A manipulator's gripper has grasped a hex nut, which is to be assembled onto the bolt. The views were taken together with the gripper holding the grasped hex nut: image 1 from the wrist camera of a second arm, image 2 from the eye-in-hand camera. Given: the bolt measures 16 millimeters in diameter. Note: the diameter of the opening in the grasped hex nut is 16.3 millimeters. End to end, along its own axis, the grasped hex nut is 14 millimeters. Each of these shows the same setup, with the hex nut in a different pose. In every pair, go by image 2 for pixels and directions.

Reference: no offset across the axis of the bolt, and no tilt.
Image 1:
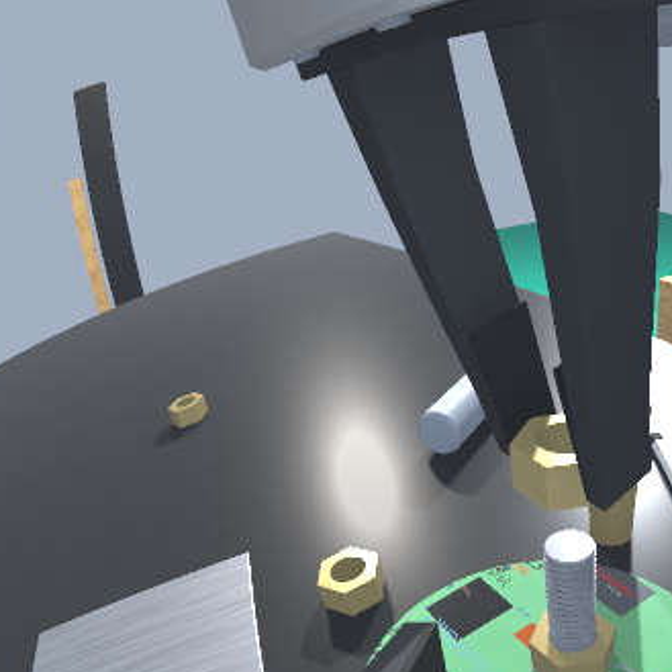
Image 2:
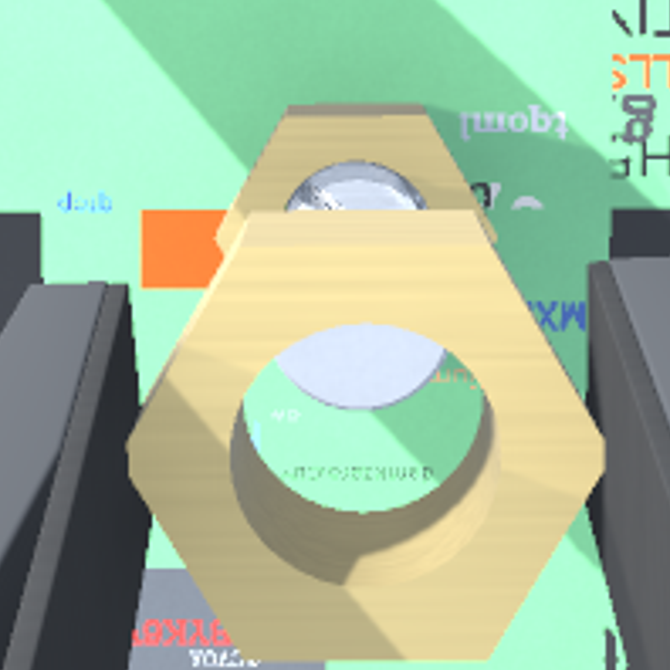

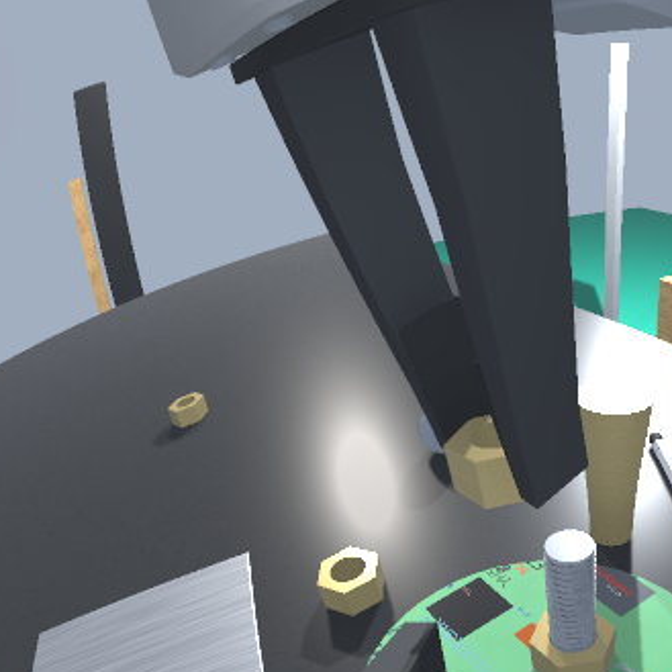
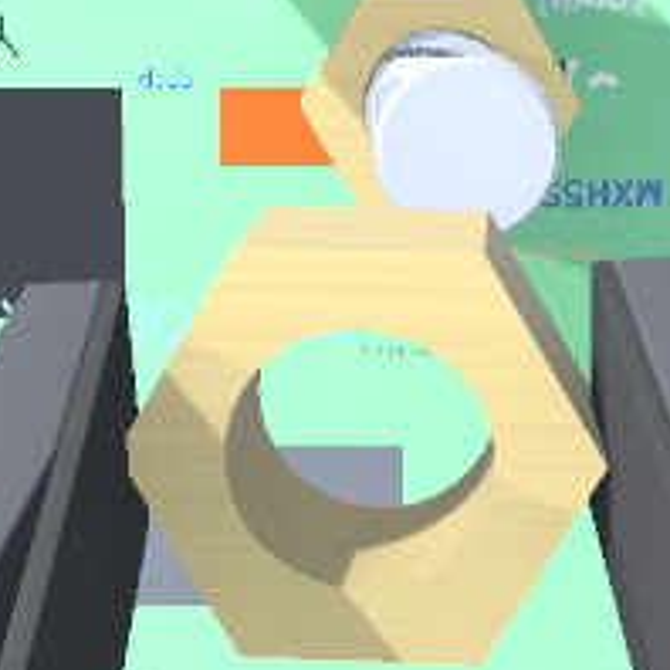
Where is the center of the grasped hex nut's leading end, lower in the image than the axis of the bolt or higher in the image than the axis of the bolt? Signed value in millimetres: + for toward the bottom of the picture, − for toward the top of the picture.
13.4

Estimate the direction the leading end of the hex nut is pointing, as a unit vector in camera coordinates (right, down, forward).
[0.10, -0.16, 0.98]

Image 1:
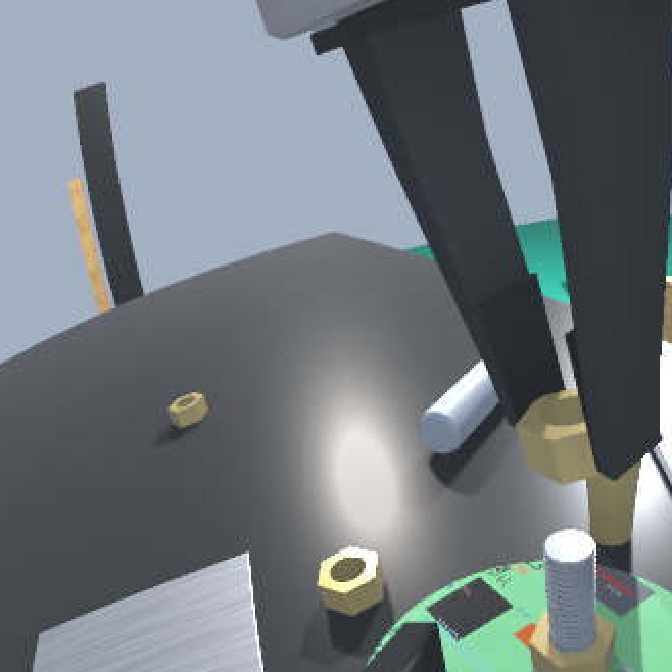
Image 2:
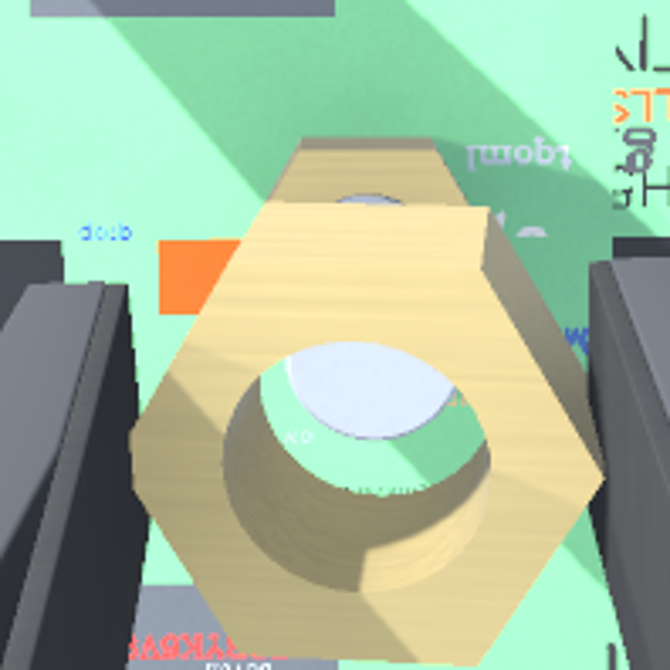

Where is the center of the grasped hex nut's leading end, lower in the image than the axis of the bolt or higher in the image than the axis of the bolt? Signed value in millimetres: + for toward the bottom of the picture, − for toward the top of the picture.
-5.2

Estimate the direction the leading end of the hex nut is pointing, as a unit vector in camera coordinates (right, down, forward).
[0.11, -0.24, 0.96]
